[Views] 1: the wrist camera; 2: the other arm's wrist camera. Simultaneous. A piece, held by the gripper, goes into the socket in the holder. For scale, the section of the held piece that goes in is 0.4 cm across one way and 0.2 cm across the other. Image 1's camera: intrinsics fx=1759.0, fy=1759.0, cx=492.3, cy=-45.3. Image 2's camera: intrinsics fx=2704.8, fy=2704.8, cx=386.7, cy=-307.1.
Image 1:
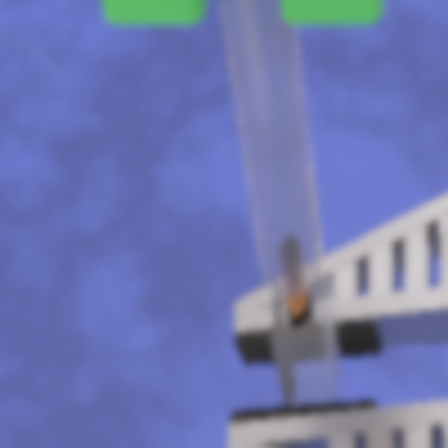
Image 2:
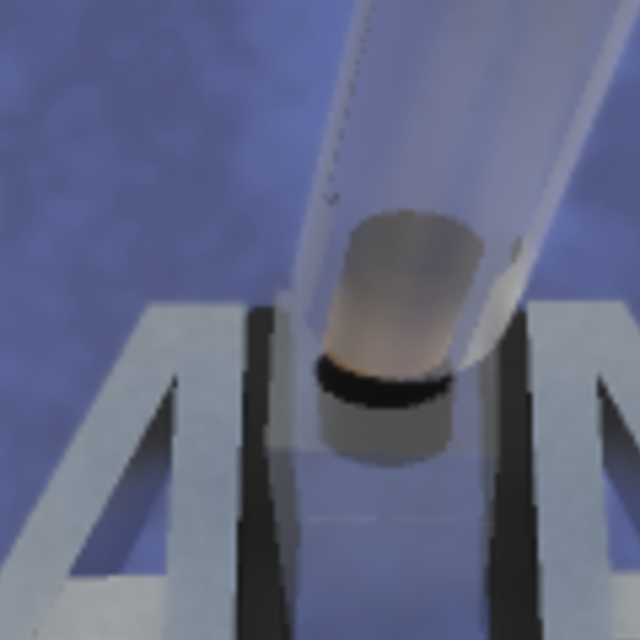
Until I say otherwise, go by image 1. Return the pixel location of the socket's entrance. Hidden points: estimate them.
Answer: (299, 306)

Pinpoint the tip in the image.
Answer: (297, 300)

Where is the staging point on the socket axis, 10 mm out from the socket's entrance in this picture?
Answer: (292, 261)

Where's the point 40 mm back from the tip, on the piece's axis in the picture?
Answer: (262, 41)

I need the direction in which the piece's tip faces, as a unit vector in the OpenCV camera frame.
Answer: [0.00, 0.71, 0.70]

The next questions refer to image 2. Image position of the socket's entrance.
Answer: (384, 371)

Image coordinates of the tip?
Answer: (382, 349)

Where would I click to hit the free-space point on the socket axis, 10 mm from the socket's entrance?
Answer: (382, 252)

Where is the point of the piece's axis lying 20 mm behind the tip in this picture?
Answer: (471, 74)

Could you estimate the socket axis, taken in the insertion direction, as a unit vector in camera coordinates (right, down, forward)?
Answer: [0.01, 0.56, 0.83]

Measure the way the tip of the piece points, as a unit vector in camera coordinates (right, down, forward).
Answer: [-0.12, 0.56, 0.82]

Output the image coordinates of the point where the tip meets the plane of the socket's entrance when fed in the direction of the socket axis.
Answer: (383, 367)

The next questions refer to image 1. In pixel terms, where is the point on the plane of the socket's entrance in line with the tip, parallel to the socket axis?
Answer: (298, 307)

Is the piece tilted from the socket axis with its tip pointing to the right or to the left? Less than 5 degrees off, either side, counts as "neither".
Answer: neither

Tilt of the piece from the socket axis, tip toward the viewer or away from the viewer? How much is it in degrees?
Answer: toward, 7 degrees

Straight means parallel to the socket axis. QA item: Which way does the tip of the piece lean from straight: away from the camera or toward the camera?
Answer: The tip leans 7° toward the camera.
